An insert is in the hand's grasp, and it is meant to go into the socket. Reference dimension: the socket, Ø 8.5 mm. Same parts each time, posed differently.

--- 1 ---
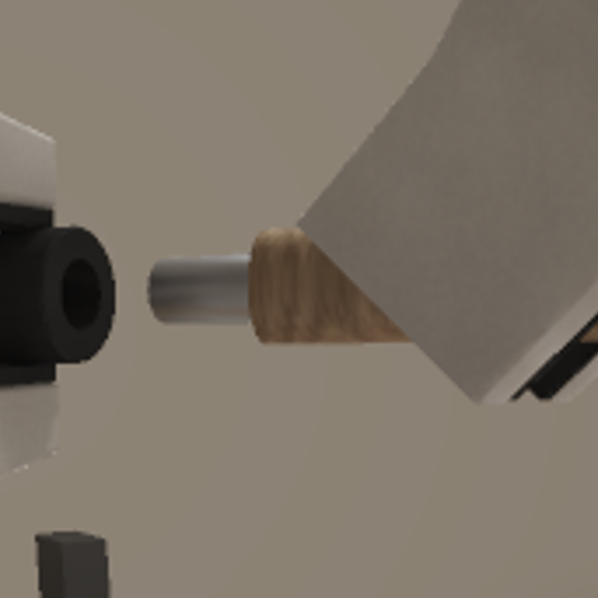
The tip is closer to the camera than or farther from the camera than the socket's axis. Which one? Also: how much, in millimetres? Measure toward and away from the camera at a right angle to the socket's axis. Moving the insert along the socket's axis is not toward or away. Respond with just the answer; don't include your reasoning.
0 mm

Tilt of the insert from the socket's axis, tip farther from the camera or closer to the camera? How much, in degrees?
0°

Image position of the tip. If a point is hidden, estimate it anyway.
(163, 291)

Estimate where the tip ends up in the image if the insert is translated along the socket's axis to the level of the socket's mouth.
(81, 294)

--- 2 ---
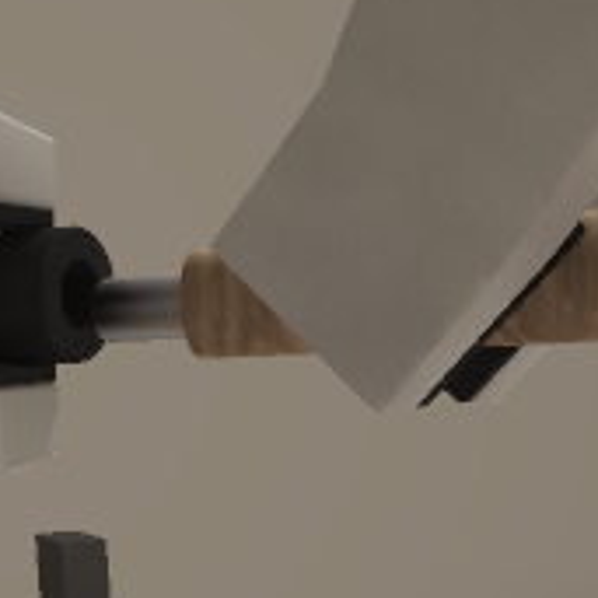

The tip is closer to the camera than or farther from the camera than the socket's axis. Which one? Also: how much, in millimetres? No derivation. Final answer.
farther, 1 mm

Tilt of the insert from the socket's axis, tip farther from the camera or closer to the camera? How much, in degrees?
farther, 2°

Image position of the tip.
(107, 310)

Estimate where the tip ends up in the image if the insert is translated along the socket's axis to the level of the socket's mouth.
(88, 311)

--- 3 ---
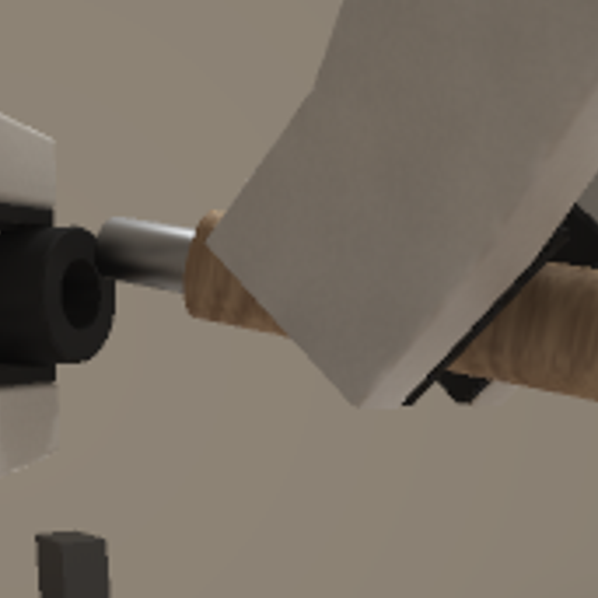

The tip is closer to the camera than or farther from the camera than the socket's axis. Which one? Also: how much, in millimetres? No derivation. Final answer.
farther, 3 mm

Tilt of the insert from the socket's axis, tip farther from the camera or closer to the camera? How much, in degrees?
0°

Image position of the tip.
(110, 247)

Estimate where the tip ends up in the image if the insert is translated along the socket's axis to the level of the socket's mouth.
(91, 248)

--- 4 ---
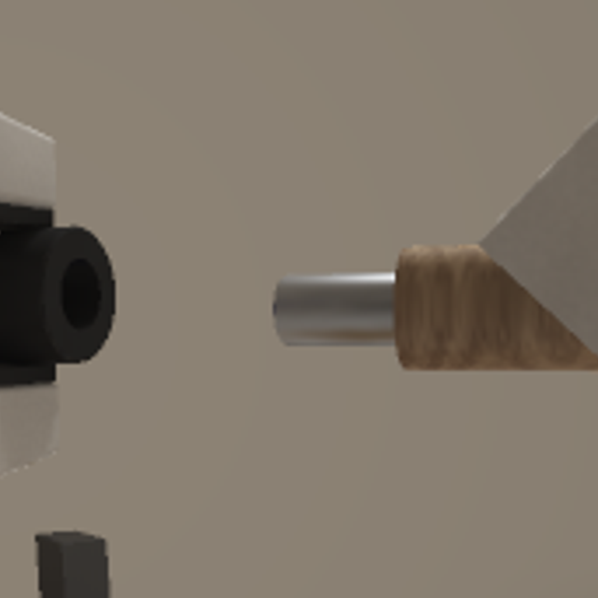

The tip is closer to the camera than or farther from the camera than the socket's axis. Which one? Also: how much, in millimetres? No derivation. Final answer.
closer, 1 mm

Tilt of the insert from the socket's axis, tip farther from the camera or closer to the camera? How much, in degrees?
closer, 5°

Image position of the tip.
(285, 310)

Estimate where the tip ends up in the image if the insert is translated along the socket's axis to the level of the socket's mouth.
(75, 316)

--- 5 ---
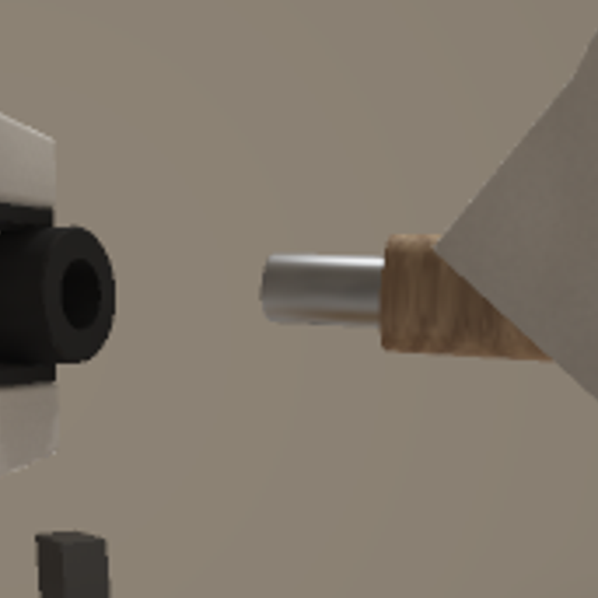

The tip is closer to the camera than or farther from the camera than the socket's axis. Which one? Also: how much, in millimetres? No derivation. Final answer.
farther, 1 mm

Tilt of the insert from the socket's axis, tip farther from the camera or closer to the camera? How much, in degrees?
closer, 9°

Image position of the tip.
(270, 287)

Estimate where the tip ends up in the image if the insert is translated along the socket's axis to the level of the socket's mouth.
(87, 294)

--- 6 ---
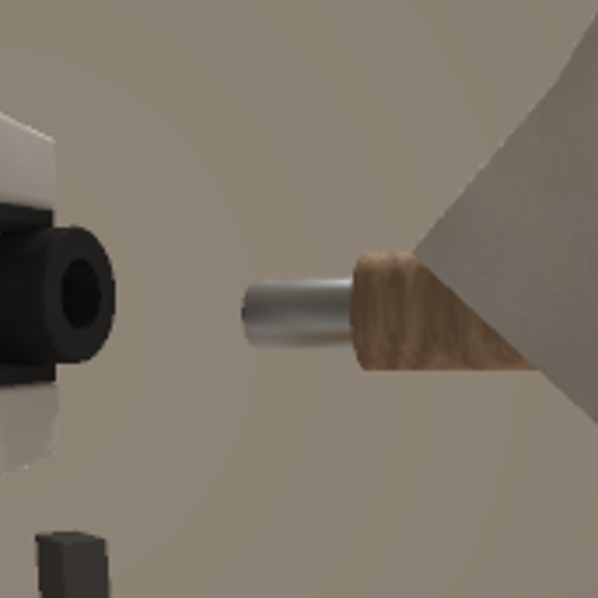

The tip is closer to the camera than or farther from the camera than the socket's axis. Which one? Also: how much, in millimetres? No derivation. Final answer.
farther, 3 mm

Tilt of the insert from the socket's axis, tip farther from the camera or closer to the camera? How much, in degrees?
0°

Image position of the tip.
(256, 314)

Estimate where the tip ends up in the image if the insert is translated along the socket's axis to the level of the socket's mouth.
(94, 318)

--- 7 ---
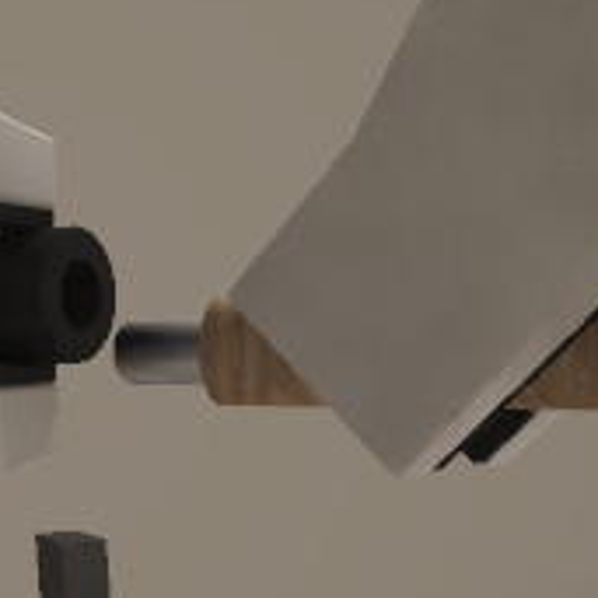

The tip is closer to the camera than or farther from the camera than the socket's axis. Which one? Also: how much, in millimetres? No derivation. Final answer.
farther, 3 mm

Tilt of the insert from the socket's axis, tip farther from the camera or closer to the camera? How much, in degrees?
farther, 6°

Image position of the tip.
(131, 352)

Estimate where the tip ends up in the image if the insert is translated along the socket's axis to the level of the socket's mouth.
(96, 352)

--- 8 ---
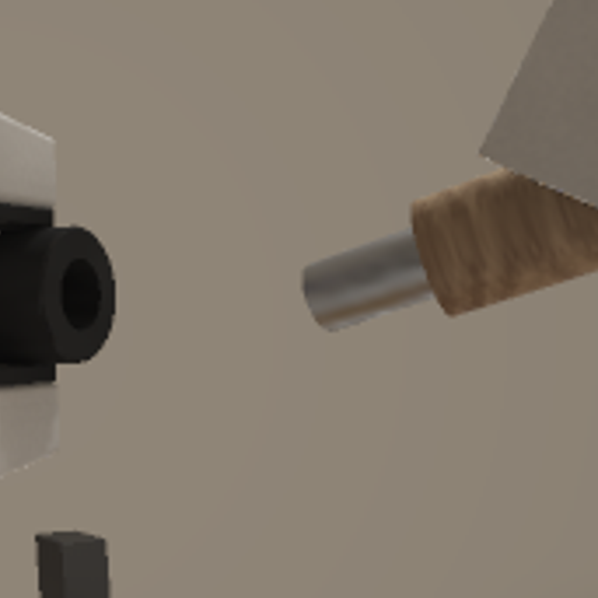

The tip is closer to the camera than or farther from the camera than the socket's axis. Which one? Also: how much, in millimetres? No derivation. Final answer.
0 mm

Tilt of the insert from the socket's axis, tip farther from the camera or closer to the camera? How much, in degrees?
closer, 4°

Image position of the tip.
(317, 298)

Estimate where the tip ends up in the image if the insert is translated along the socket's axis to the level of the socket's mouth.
(81, 306)
